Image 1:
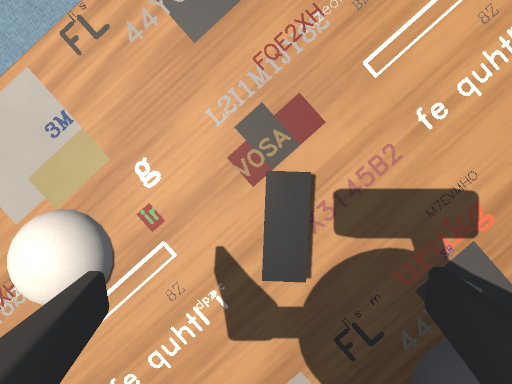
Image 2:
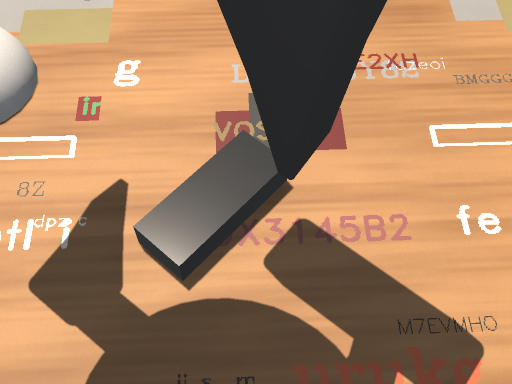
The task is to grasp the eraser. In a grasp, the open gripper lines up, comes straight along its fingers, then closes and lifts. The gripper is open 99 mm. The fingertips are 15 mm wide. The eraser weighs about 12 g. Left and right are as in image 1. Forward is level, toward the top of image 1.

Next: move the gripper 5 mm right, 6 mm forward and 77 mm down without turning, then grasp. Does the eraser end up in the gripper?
Yes
